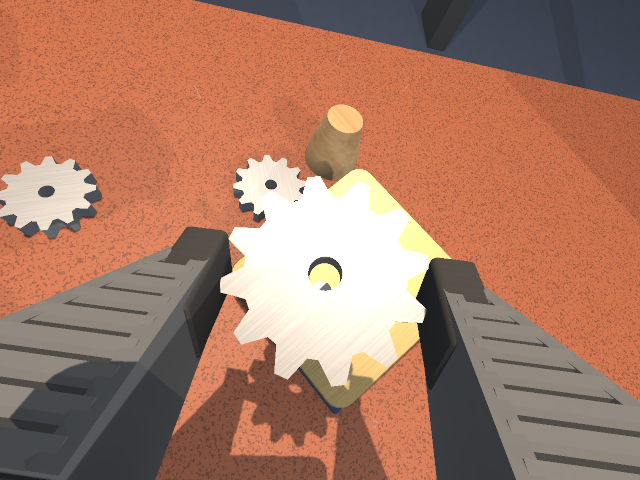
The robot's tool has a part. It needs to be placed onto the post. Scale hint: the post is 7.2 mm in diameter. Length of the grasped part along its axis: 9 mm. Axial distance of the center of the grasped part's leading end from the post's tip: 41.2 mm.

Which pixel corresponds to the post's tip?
(321, 291)
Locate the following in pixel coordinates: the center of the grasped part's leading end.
(324, 278)
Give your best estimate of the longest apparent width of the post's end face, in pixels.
20 px
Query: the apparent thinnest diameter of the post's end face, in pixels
19 px
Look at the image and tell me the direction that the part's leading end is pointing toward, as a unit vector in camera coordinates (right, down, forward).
[0.00, 0.24, 0.97]
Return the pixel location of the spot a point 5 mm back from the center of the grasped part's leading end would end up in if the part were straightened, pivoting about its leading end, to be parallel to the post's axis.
(324, 275)
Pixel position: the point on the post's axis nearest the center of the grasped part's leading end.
(323, 276)
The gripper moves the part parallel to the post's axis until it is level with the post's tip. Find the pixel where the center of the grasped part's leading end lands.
(322, 292)
